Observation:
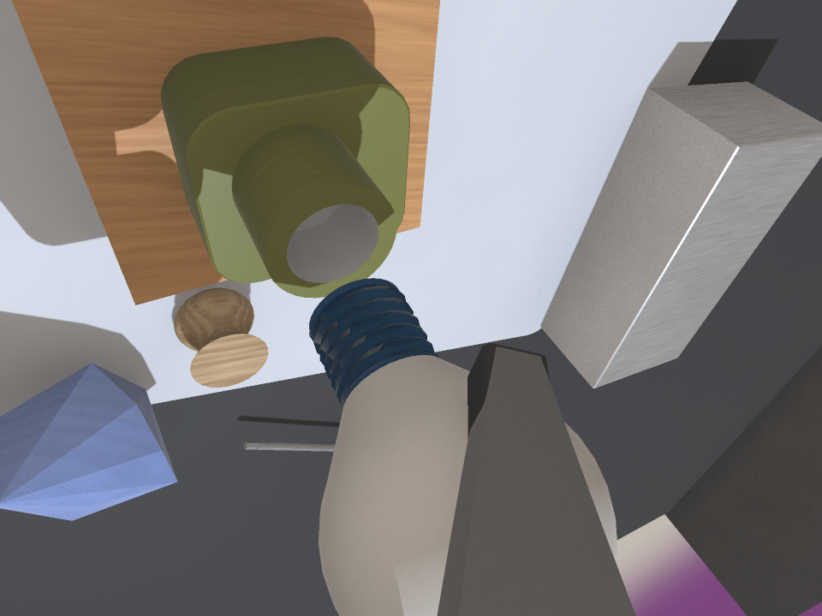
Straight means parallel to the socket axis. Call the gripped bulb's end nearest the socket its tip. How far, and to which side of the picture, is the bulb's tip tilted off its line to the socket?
3° to the right

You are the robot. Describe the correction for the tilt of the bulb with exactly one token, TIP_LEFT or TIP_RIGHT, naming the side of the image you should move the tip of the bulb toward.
TIP_LEFT

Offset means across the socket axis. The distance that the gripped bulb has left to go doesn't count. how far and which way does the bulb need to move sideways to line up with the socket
2.9 mm right
